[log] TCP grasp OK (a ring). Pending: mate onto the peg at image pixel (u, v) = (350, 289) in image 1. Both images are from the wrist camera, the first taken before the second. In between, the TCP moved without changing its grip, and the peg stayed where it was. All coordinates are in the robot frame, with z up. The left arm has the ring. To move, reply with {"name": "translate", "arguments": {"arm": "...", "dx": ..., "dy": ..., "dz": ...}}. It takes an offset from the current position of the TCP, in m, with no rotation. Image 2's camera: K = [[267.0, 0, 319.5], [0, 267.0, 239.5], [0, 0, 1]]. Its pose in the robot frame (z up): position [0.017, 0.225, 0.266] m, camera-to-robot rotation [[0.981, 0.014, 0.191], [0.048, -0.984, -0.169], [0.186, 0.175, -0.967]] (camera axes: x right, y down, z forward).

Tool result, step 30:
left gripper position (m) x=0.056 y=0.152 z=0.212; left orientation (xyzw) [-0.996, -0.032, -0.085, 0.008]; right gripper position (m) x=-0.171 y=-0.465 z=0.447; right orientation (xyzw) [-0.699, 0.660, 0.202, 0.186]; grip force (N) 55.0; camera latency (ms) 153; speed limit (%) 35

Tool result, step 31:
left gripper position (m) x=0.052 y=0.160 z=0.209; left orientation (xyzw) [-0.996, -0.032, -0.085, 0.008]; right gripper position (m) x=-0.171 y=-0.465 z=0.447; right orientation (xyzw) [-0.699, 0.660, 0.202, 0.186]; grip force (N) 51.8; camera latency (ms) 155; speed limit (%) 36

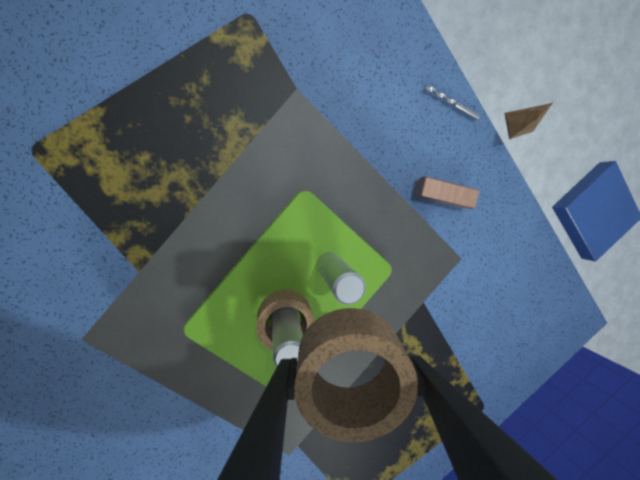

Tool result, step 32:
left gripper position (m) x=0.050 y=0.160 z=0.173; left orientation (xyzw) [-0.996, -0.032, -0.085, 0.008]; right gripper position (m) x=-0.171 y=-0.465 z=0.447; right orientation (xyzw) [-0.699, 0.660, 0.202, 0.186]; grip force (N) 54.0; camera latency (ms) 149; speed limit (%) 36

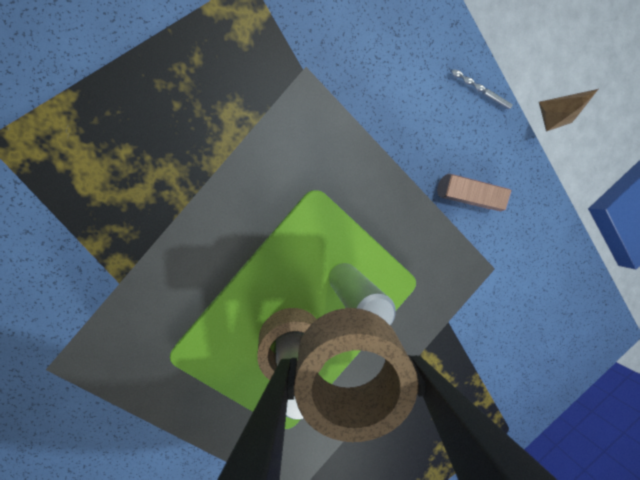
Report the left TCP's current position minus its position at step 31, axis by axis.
x=-0.002 y=0.000 z=-0.036
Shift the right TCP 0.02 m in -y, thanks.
{"name": "translate", "arguments": {"arm": "right", "dx": 0.000, "dy": -0.020, "dz": 0.000}}
